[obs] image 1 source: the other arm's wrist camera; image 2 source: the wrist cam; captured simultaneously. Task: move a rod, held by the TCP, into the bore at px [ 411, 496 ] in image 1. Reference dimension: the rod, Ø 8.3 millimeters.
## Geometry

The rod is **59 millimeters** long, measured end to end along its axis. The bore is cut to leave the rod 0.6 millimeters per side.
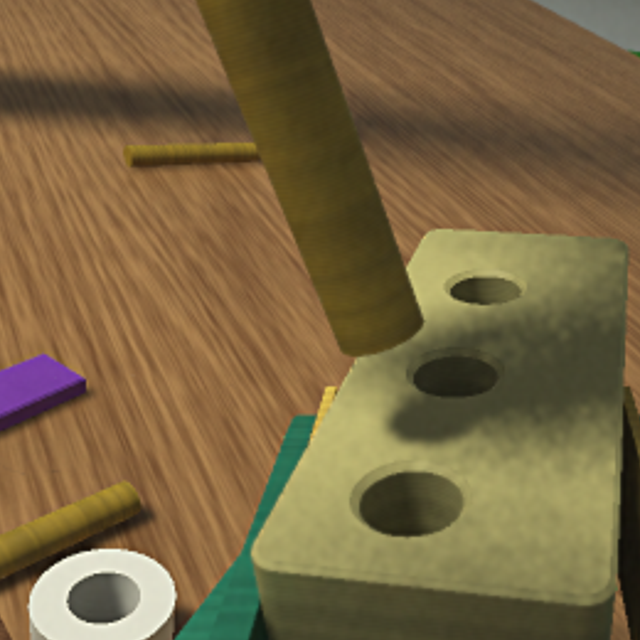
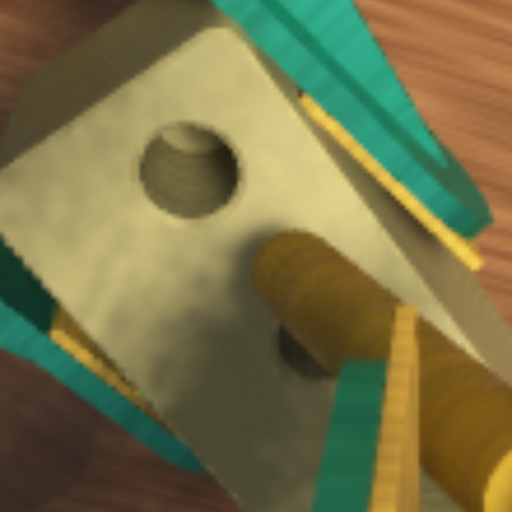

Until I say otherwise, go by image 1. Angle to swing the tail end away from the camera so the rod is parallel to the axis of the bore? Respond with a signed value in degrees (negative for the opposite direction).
-5
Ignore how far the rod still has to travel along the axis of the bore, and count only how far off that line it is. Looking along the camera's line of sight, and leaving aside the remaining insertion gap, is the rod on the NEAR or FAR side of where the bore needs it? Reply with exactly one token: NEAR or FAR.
FAR
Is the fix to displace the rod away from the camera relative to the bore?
No
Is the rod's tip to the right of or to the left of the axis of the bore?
Left
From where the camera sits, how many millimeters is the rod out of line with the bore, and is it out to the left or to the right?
1.6 mm, to the left
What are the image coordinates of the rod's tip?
(381, 333)
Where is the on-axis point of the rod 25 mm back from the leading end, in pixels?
(276, 60)
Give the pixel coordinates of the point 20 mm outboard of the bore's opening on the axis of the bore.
(398, 294)
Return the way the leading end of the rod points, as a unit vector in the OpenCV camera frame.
[0.28, 0.83, 0.48]
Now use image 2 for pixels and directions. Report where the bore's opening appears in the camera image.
(189, 175)
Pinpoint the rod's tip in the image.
(294, 272)
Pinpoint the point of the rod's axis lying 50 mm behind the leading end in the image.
(492, 451)
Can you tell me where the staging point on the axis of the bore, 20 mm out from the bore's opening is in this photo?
(181, 255)
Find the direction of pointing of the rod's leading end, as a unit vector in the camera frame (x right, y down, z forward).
[-0.39, -0.28, 0.88]
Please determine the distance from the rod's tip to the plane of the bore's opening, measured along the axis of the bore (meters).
0.0107 m
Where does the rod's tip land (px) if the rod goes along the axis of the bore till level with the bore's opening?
(291, 230)
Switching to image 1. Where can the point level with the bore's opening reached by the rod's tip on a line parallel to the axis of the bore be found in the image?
(389, 428)
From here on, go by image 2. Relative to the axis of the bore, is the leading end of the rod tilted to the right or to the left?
Left
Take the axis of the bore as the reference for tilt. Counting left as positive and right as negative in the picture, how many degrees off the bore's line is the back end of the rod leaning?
-14°
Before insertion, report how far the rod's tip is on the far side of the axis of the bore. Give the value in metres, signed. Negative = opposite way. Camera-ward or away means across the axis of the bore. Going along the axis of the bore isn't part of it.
0.0054
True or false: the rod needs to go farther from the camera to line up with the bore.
False
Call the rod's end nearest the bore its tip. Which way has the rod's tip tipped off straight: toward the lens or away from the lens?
Away from the lens, by 9°.
